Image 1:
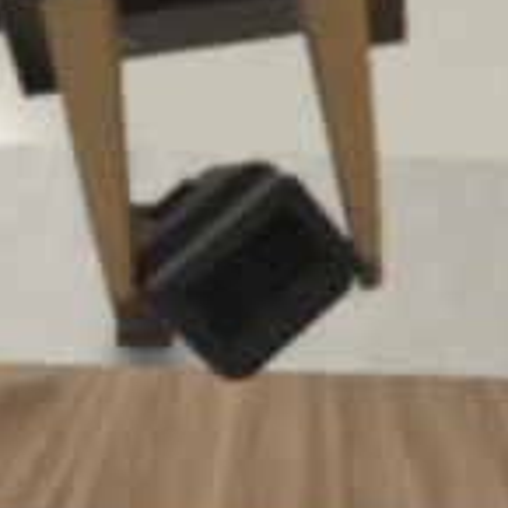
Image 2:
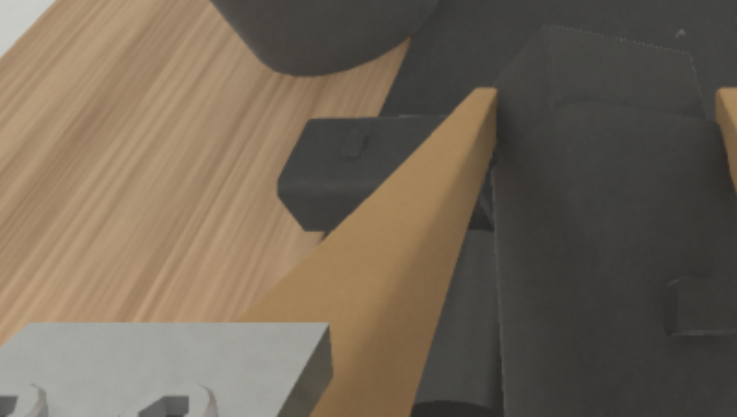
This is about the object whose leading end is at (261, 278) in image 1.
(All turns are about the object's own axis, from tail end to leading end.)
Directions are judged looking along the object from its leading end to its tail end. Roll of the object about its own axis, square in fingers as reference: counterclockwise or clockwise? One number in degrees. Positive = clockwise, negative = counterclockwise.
-31

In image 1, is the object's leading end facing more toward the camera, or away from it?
Toward

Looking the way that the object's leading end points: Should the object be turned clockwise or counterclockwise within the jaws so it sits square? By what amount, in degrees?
Counterclockwise, 31°
